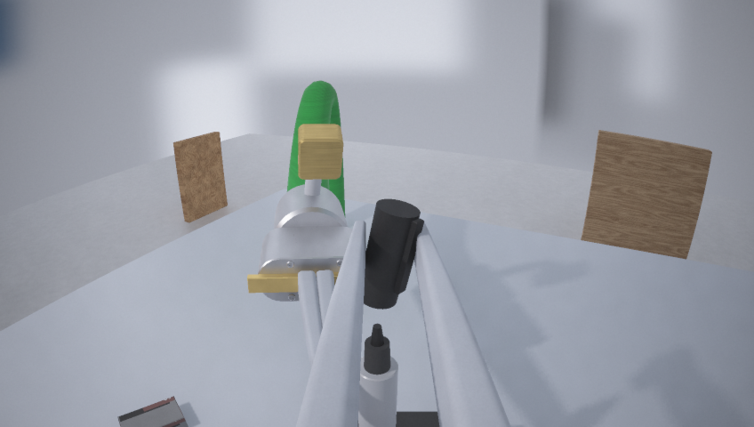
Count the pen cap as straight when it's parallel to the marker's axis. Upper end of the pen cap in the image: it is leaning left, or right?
right
